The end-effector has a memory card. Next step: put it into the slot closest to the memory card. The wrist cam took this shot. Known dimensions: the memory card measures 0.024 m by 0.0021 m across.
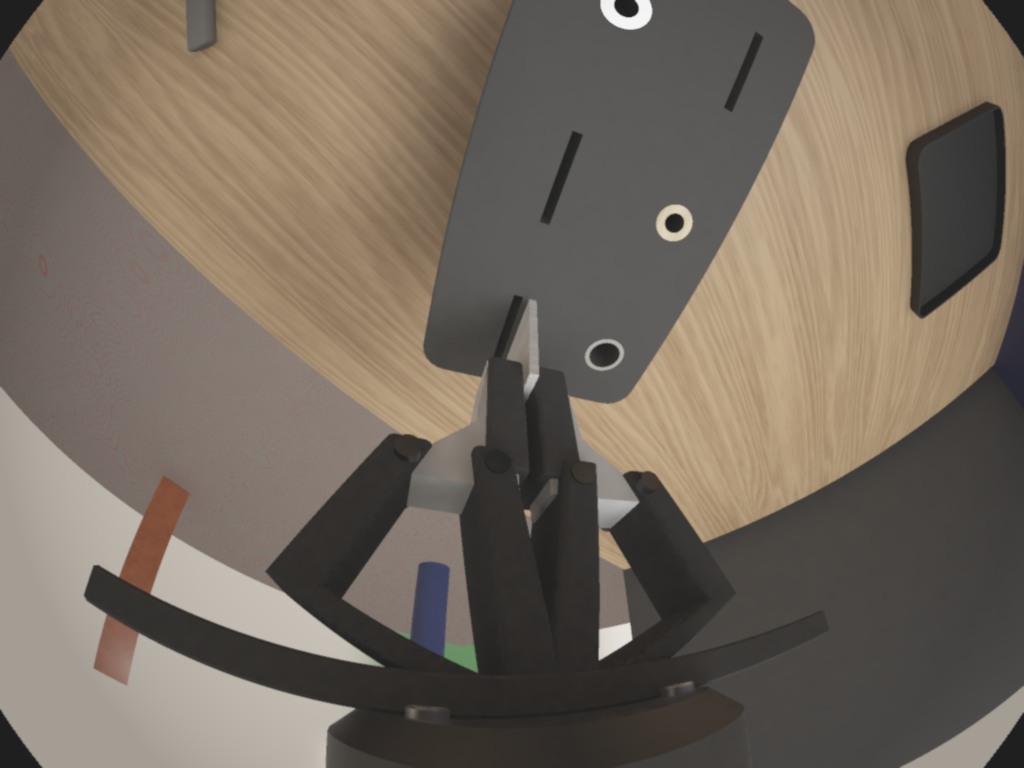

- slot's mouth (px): (506, 330)
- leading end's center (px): (519, 333)
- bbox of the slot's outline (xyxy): [491, 294, 523, 362]
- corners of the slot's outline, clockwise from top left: (514, 294), (523, 296), (500, 362), (491, 360)
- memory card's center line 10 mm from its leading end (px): (519, 353)
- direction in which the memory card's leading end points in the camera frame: [0.03, -0.67, 0.74]
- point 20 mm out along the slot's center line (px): (505, 375)
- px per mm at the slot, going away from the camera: 2.8
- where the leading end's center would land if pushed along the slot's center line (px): (519, 332)
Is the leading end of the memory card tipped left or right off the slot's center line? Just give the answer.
right
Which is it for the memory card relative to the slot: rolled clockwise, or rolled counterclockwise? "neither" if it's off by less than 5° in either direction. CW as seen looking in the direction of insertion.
neither
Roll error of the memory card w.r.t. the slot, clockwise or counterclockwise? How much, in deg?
1° clockwise
